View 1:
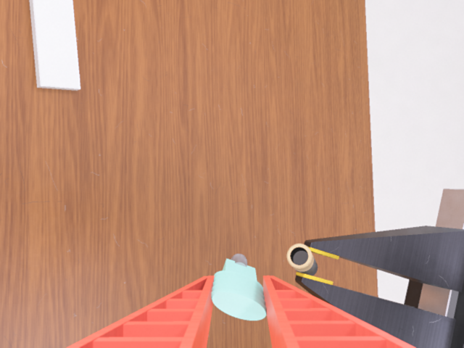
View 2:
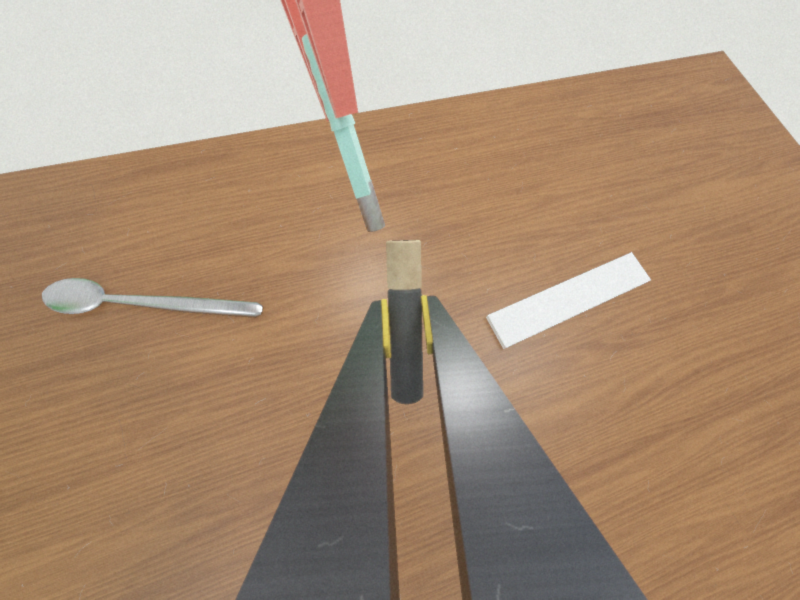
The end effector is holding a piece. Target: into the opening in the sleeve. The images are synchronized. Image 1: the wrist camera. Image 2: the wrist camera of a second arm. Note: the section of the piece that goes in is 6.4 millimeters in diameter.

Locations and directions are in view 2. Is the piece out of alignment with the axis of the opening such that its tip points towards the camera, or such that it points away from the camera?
Away
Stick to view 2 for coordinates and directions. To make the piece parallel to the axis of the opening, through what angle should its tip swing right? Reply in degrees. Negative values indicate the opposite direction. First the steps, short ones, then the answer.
Tip at (376, 228)
30 mm back along its center line: (346, 134)
If it were straight, that would be at (372, 132)
The difference has a component of 25.1 px left
At about 3.24 px/mm, that's 25.1 / 3.24 = 7.7 mm
Its rear end leans asin(7.7 / 30) = 15° that way, so its tip points right
Final answer: -15
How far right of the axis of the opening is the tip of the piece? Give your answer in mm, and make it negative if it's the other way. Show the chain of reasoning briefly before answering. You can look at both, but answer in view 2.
Tip at (376, 228), opening at (403, 240)
Gap along the axis ≈ 3.7 mm
Pushed straight in, it lands at (376, 239)
Its miss has a component of 26.4 px left
Scale that way ≈ 3.26 px/mm
Offset = 26.4 / 3.26 = 8.1 mm
Final answer: -8.1
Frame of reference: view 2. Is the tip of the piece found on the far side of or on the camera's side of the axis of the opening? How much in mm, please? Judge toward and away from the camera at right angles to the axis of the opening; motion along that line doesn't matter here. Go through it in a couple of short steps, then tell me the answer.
Tip at (376, 228), opening at (403, 240)
Gap along the axis ≈ 3.7 mm
Pushed straight in, it lands at (376, 239)
Its miss has a component of 1.7 px away from the camera
Scale that way ≈ 0.08 px/mm
Offset = 1.7 / 0.08 = 21.2 mm
Final answer: 21.2 mm to the far side
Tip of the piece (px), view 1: (238, 261)
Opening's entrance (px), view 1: (299, 256)
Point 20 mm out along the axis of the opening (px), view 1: (294, 249)
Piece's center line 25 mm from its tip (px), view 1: (238, 278)
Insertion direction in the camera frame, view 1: [0.22, 0.27, 0.94]
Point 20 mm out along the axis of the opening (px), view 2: (401, 165)
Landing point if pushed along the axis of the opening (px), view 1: (240, 262)
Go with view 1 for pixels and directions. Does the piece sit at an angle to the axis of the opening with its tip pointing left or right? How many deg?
11° left
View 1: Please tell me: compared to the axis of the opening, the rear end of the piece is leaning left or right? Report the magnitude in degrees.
11° right
